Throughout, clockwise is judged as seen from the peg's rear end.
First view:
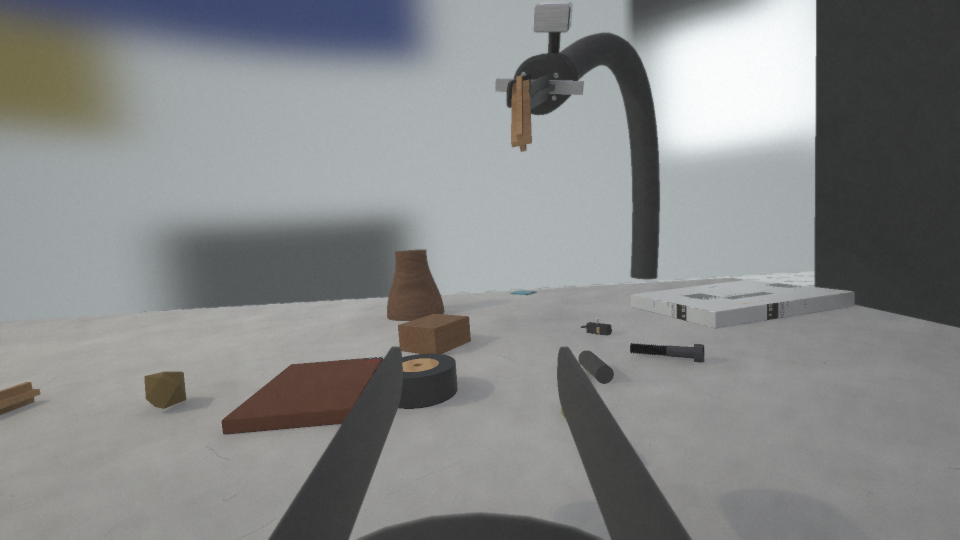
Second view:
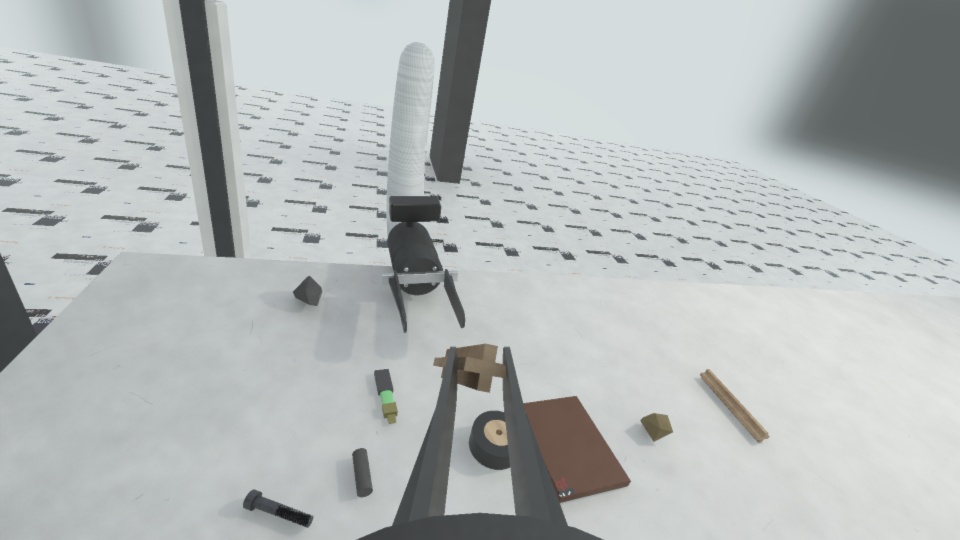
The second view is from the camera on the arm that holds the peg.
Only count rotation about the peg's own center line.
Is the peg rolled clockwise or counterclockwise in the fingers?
clockwise
